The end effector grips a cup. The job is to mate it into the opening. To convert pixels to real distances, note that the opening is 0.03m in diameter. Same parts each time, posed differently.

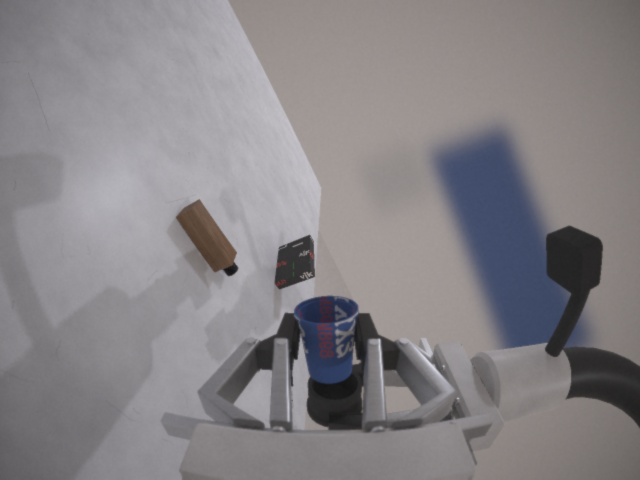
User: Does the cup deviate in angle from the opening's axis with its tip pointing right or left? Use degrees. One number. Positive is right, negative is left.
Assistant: +3

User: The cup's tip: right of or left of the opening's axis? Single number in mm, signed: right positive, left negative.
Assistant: -3.1

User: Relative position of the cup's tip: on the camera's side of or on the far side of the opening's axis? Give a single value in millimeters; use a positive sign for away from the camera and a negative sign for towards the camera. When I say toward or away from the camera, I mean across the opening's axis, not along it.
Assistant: -4.0

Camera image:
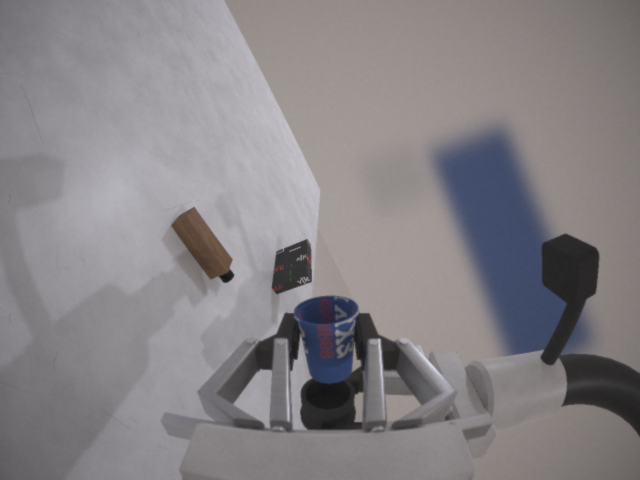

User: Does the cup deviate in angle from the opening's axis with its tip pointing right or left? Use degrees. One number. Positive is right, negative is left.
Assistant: +3

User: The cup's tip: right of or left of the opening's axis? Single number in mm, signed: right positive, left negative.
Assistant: +2.0

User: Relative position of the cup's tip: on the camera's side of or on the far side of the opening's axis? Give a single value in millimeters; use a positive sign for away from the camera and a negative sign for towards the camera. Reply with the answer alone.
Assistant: -0.7

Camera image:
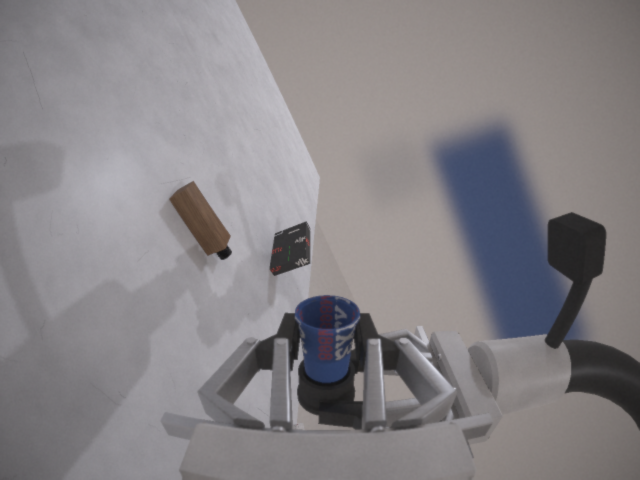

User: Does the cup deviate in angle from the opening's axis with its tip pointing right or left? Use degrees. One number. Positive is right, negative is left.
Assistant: 0

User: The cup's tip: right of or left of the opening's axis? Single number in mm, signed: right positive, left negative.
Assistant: -0.1

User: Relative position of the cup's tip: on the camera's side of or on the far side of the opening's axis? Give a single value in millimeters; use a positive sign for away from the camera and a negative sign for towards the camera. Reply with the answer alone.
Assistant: -0.4

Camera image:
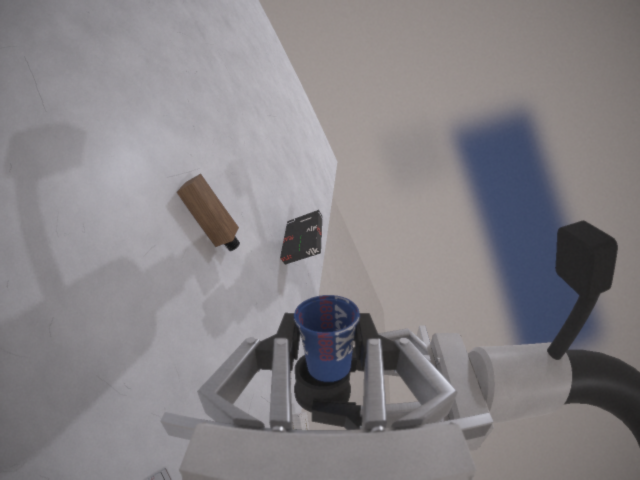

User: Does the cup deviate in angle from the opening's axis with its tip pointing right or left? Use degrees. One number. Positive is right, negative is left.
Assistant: +3

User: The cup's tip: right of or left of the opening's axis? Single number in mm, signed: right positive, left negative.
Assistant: +4.1

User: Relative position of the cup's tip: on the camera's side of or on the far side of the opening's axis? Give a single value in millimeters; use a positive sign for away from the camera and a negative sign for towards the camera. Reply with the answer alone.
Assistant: -0.8

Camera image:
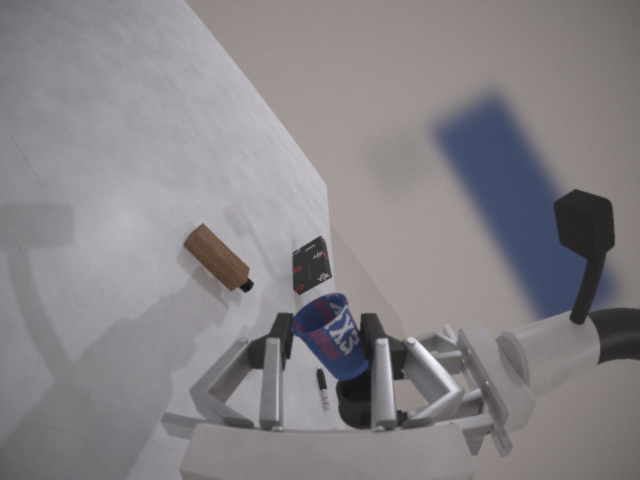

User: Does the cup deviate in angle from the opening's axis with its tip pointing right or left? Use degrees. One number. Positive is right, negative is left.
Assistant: +17

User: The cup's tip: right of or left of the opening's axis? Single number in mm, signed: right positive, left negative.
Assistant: -4.6

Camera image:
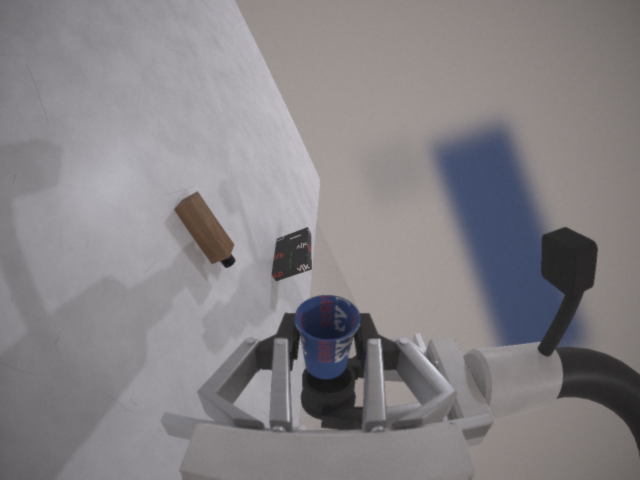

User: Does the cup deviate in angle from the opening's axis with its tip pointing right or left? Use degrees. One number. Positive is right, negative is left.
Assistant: -1

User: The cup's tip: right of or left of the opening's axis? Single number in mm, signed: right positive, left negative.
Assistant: -2.2

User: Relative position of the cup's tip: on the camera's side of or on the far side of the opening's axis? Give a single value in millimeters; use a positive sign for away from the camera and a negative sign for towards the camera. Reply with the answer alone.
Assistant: +0.6

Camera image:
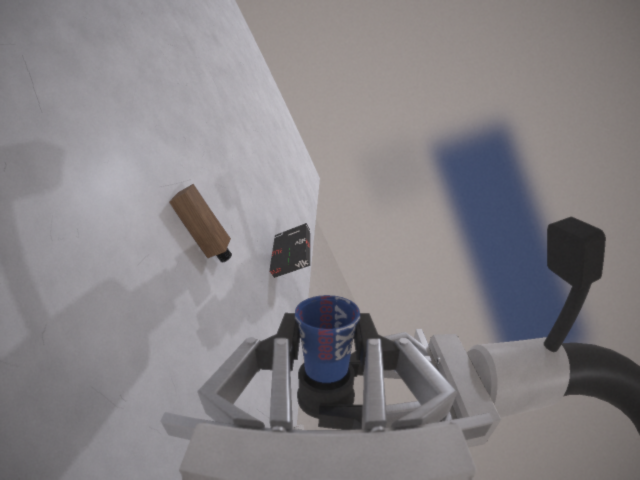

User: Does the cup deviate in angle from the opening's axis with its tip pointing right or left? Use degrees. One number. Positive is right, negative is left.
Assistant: 0

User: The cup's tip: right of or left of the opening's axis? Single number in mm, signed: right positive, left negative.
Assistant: 0.0

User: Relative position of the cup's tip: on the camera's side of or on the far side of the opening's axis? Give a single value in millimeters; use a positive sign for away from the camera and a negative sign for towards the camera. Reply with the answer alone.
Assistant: 0.0

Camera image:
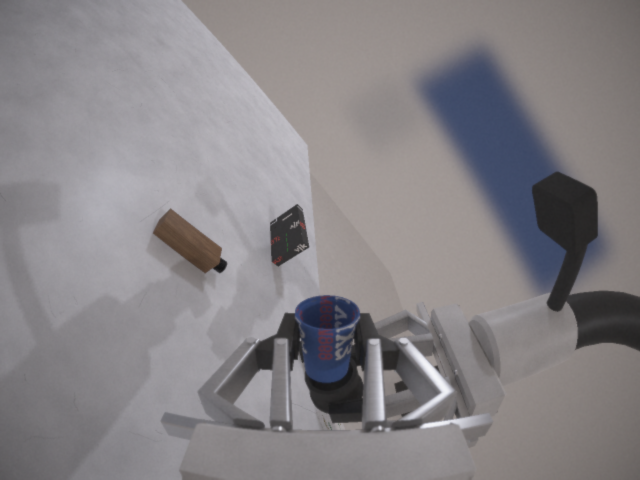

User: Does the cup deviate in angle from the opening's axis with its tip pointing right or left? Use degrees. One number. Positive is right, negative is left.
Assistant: -15

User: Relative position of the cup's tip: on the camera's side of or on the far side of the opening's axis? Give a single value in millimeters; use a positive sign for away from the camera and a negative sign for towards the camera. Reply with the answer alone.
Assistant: -5.4
